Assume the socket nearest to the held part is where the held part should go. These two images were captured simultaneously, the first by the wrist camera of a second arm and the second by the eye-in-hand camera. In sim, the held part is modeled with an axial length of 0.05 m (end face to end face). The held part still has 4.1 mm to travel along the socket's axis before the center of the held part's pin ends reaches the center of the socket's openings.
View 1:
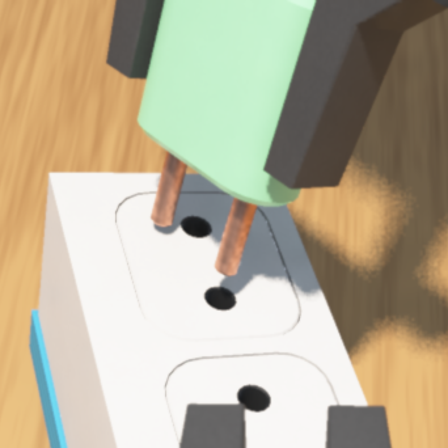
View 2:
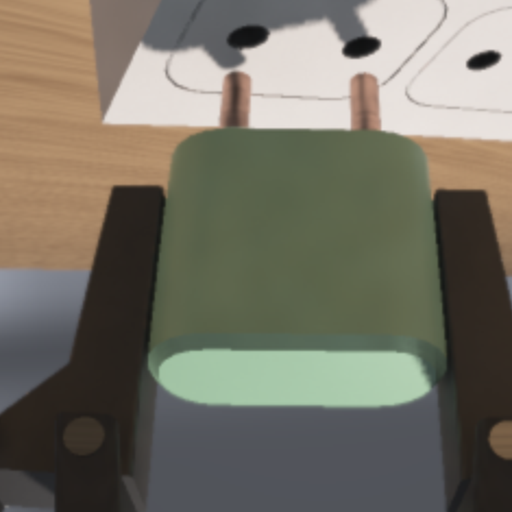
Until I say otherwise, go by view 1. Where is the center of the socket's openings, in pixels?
[208, 261]
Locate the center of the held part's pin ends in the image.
[191, 246]
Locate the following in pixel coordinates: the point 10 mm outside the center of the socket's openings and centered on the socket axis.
[217, 223]
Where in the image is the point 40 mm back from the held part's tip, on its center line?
[251, 31]
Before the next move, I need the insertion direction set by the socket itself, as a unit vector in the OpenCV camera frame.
[-0.26, 0.56, 0.79]
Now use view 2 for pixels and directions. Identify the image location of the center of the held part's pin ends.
[300, 79]
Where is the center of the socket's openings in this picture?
[306, 42]
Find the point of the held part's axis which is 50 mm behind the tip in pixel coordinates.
[297, 376]
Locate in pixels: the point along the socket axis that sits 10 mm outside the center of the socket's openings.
[319, 99]
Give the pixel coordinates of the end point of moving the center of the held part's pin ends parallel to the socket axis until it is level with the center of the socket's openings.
[295, 56]
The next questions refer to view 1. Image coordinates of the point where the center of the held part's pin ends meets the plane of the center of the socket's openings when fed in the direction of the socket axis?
[188, 262]
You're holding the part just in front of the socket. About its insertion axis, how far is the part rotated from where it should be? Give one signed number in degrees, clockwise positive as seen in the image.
-23°
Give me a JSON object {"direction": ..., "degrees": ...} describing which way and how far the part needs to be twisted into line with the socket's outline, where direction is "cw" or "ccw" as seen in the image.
{"direction": "cw", "degrees": 23}
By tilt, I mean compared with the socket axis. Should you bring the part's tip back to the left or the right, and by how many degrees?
The right, 2°
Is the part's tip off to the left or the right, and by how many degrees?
The left, 2°
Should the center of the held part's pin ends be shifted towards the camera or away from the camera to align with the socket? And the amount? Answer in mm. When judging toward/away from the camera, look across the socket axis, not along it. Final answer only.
Away, 1.5 mm
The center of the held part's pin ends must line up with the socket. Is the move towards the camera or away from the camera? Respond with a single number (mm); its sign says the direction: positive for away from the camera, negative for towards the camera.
1.5
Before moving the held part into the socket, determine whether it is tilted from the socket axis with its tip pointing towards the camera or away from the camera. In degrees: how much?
Towards, 19°
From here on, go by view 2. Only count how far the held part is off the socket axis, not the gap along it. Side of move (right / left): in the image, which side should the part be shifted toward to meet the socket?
Right
